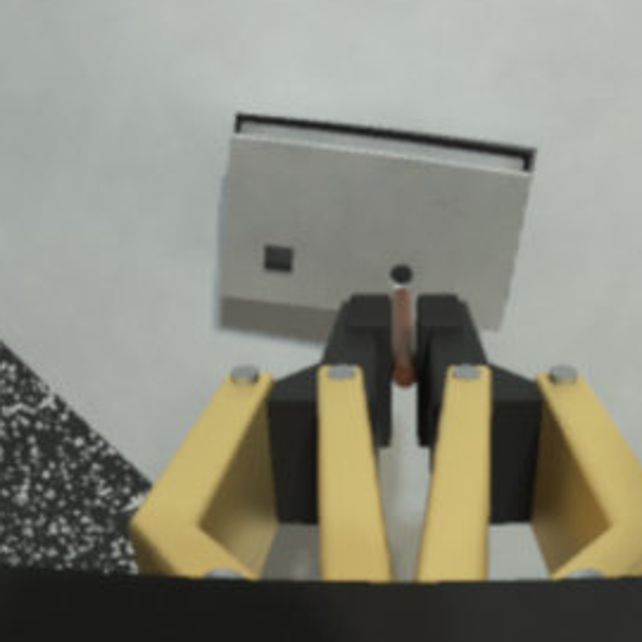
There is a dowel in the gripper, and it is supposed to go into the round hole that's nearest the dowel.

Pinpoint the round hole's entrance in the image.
(401,276)
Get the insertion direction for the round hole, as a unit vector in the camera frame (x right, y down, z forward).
[0.00, -0.44, 0.90]
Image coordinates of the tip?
(401,297)
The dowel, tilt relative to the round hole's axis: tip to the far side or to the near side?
far side
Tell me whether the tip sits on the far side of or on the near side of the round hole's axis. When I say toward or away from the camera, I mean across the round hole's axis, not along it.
far side
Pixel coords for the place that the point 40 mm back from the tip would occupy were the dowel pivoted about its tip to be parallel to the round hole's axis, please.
(400,372)
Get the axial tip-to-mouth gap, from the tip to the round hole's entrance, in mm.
6.8 mm
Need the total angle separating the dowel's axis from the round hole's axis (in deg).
4 degrees
